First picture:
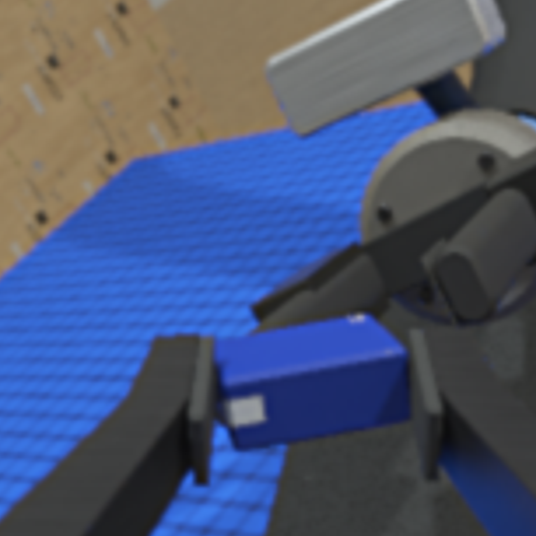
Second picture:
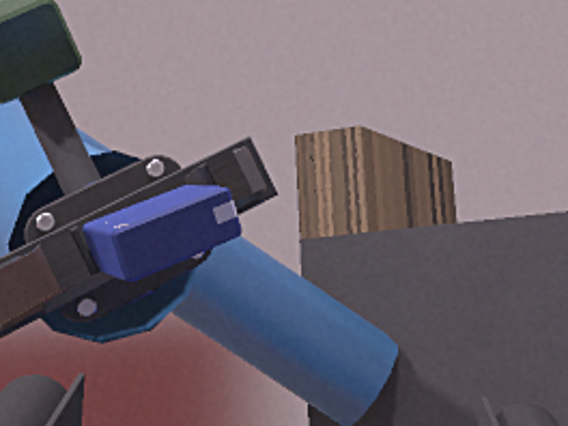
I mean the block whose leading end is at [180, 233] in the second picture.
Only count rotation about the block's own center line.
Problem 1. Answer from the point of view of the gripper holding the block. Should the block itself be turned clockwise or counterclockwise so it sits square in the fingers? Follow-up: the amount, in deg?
7° clockwise
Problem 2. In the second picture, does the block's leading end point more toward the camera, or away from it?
toward
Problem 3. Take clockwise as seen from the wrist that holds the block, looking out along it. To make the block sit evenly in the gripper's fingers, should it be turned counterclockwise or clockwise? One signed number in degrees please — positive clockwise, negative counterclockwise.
7
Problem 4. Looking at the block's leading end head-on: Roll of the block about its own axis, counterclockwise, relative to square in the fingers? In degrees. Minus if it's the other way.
-7
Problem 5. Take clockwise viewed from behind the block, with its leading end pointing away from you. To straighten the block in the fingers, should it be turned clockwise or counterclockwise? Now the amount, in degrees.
7° clockwise
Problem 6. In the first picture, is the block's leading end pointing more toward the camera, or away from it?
away
